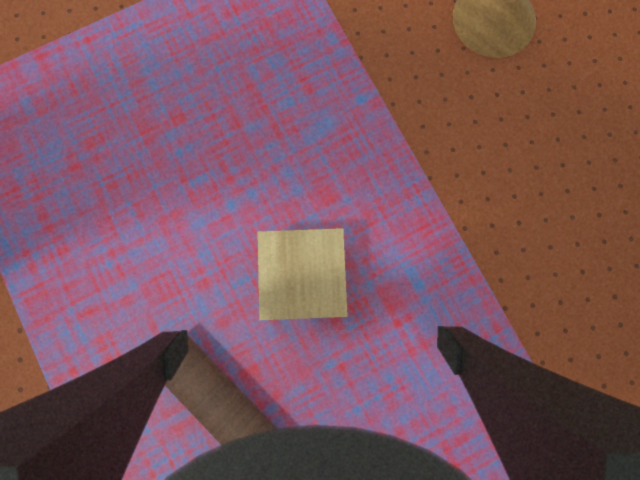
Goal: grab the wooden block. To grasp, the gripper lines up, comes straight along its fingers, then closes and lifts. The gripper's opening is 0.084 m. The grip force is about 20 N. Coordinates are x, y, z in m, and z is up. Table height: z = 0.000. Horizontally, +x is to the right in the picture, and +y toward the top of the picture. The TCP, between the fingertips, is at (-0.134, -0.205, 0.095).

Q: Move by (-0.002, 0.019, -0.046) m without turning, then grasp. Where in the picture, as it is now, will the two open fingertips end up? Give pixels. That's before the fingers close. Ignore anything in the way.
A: (213, 290) and (404, 287)

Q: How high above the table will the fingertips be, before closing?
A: 0.048 m

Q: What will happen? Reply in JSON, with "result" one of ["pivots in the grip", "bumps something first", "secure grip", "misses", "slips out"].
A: {"result": "misses"}
